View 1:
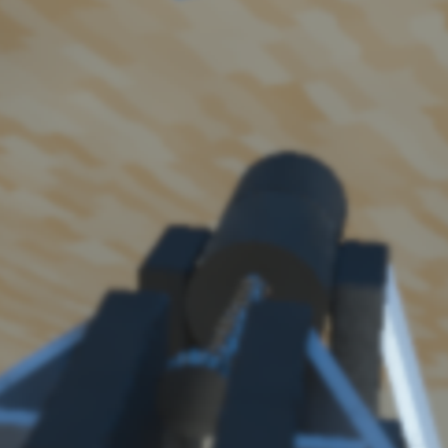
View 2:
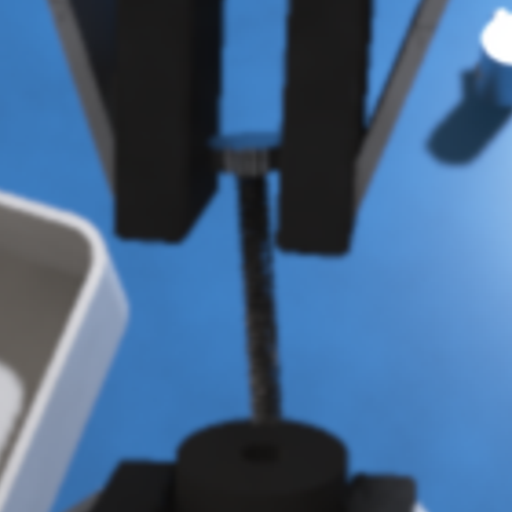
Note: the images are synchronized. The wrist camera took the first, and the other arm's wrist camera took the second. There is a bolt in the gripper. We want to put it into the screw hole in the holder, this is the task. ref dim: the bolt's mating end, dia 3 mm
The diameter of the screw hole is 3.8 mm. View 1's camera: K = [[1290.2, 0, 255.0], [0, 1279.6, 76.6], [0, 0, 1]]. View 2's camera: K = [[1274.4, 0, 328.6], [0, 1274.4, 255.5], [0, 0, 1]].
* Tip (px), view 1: (254, 289)
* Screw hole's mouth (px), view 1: (256, 308)
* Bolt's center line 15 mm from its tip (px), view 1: (221, 351)
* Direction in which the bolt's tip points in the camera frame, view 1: [0.20, -0.22, 0.95]
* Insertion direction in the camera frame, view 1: [0.13, -0.23, 0.97]
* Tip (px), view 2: (267, 419)
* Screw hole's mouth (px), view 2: (262, 453)
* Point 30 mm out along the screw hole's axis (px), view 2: (266, 105)
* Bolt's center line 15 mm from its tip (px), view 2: (256, 254)
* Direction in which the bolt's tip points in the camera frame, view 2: [0.04, 0.96, 0.29]
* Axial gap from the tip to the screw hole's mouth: 0.0019 m
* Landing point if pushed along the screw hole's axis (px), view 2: (266, 438)
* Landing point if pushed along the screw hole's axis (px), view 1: (257, 282)
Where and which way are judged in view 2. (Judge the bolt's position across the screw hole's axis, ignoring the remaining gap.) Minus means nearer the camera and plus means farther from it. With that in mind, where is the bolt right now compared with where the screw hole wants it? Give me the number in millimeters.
+2.9 mm
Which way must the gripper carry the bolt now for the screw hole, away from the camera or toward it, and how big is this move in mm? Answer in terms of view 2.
Toward the camera, 2.9 mm.
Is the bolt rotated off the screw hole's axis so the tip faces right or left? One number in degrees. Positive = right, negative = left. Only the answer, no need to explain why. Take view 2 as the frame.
4
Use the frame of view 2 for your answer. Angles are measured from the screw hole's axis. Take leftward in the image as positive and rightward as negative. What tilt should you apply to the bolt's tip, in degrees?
4°
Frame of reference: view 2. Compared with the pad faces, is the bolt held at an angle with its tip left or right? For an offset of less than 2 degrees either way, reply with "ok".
Right
